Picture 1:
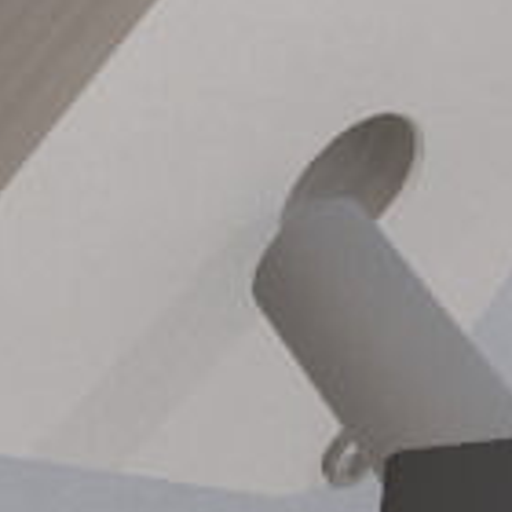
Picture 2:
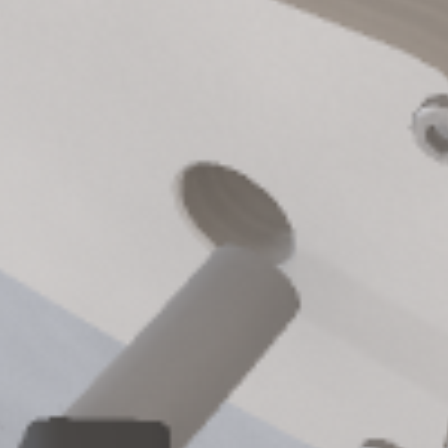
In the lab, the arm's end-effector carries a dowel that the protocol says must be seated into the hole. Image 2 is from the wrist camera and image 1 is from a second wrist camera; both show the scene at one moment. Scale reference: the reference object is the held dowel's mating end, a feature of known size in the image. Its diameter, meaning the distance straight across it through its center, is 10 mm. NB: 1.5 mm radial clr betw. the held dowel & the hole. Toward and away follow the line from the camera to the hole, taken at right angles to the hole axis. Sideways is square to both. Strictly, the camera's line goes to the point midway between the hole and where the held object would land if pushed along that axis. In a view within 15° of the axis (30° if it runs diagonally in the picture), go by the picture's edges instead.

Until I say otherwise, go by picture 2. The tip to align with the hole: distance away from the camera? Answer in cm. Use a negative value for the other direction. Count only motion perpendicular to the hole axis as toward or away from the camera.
-0.2
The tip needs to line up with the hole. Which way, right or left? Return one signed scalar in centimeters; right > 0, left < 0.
-0.6
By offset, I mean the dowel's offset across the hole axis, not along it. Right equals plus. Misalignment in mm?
6 mm
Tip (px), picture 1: (310, 254)
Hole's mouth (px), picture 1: (353, 189)
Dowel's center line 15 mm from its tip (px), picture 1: (424, 406)
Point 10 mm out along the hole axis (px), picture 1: (428, 279)
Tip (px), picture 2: (254, 283)
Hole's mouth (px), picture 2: (233, 219)
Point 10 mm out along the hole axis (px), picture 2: (170, 287)
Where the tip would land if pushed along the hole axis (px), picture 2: (271, 263)
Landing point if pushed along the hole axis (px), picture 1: (290, 228)
